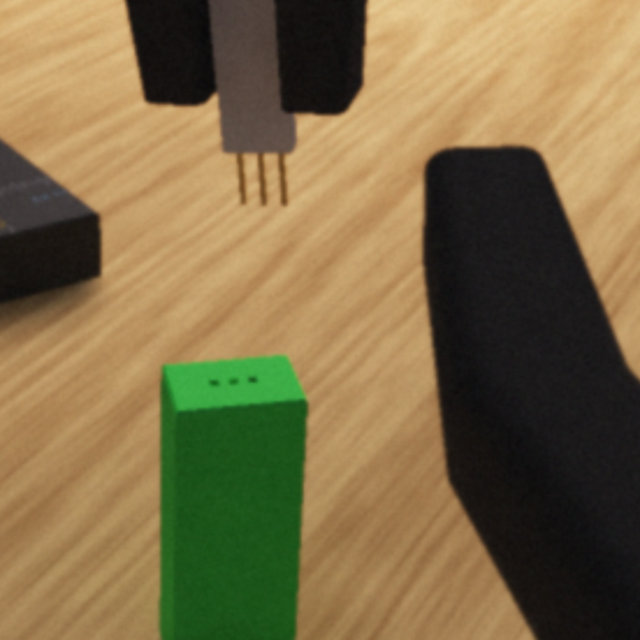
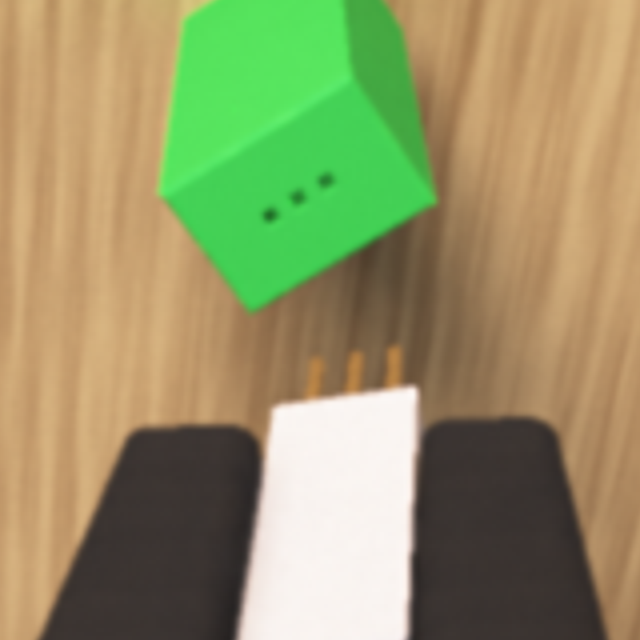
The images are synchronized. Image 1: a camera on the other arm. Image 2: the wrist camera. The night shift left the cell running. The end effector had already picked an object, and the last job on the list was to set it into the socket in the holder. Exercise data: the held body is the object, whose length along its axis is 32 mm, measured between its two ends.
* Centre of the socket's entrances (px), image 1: [233, 381]
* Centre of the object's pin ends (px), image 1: [264, 204]
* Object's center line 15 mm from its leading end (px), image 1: [255, 91]
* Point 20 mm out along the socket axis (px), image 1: [237, 244]
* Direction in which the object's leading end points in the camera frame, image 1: [0.05, 0.88, 0.47]
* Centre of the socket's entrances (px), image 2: [298, 200]
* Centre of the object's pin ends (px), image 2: [356, 357]
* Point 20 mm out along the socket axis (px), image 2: [301, 313]
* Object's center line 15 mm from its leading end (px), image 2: [344, 488]
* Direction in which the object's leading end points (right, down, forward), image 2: [-0.02, -0.57, 0.82]
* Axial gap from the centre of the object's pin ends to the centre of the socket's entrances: 26.3 mm
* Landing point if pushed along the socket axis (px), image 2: [344, 202]
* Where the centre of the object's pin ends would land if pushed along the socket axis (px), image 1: [257, 387]
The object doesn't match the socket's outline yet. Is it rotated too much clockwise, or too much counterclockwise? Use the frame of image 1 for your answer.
It's rotated too much clockwise.
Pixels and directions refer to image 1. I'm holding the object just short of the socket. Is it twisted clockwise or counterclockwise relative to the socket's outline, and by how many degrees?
Clockwise, 22 degrees.
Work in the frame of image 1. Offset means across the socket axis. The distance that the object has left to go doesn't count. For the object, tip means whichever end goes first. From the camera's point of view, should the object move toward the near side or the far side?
Toward the far side.
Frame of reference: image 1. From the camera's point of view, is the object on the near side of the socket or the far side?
The near side.
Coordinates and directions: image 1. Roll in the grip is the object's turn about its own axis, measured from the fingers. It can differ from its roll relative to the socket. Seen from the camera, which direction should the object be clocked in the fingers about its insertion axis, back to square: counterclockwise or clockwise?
clockwise
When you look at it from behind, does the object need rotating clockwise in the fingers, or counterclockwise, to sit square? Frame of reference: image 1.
clockwise
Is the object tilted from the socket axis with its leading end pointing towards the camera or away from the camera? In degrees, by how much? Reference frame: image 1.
2° away
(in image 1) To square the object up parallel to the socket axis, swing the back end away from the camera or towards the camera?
Away
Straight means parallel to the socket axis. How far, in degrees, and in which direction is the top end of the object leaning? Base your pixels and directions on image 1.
6° to the left
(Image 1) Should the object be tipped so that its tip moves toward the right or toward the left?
Its tip should move toward the left.
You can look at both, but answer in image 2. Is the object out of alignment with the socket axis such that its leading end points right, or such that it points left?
Right
